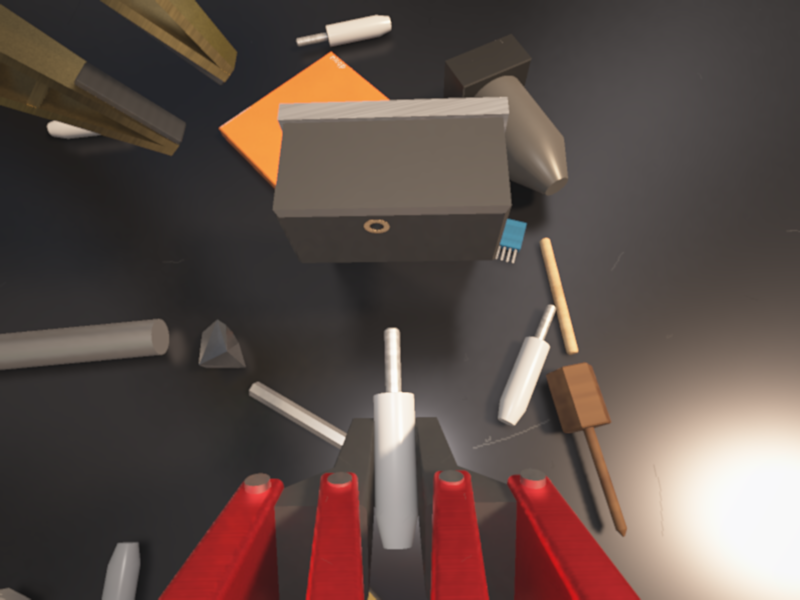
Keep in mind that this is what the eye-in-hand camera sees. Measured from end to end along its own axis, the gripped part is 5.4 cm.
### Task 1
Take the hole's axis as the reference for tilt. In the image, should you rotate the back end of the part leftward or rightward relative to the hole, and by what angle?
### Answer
Leftward, 2°
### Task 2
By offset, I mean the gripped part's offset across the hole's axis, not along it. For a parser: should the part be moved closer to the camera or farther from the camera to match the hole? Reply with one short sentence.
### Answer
It should be moved closer to the camera.
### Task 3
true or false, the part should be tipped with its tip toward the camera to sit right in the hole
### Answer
false
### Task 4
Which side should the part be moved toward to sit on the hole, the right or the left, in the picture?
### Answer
left
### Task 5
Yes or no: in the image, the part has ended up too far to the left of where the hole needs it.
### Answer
No
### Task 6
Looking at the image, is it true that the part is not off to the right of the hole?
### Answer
No
